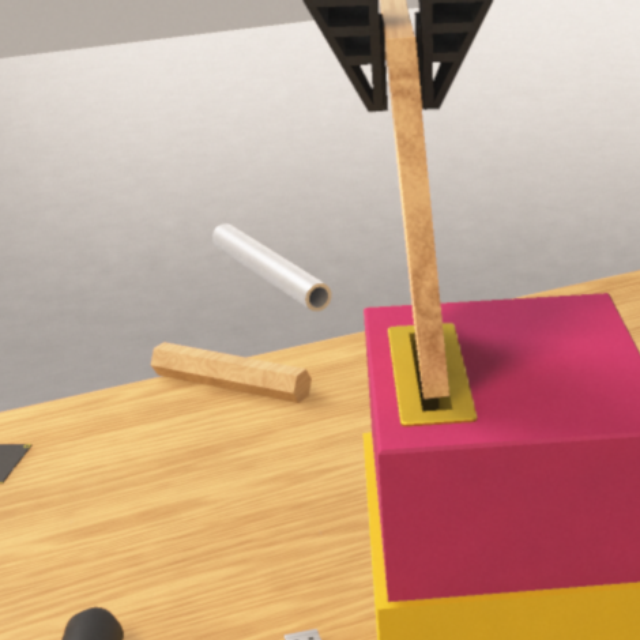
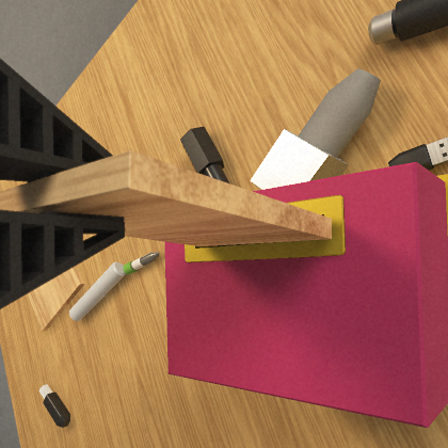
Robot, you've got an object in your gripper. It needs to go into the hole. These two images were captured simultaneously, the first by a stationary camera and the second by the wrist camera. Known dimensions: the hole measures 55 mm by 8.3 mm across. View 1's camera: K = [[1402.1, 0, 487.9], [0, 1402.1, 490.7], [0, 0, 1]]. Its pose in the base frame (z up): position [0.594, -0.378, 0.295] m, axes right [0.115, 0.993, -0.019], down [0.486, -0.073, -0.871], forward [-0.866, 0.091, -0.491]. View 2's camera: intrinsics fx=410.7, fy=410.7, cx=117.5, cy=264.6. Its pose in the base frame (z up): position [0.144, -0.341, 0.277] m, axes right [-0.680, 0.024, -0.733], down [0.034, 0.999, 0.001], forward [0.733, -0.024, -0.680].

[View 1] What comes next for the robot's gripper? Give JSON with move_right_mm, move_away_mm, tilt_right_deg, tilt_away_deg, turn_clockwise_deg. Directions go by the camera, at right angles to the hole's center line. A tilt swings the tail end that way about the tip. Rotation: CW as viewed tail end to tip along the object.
{"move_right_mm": -0.5, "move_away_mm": -3.8, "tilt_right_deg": 3, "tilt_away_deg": 0, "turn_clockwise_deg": -1}
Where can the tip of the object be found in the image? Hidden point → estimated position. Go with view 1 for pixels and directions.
(430, 357)
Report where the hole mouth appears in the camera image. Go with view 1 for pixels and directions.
(429, 369)
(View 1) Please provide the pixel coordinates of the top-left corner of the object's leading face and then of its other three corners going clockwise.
(414, 323), (436, 321), (449, 396), (424, 399)
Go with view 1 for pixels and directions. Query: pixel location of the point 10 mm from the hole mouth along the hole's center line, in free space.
(428, 336)
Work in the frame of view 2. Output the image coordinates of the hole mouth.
(251, 233)
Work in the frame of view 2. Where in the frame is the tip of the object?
(258, 234)
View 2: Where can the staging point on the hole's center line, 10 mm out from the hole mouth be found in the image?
(238, 232)
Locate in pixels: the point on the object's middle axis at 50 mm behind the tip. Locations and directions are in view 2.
(175, 217)
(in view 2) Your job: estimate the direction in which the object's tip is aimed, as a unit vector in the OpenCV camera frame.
[0.73, 0.05, 0.68]
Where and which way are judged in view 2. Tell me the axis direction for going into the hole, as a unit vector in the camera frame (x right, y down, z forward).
[0.73, 0.00, 0.68]
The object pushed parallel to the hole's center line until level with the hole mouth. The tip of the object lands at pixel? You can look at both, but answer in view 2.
(260, 234)
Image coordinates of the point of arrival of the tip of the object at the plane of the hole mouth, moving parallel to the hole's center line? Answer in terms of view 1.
(431, 363)
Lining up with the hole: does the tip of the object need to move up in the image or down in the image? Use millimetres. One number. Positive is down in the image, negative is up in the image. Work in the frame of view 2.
0.0
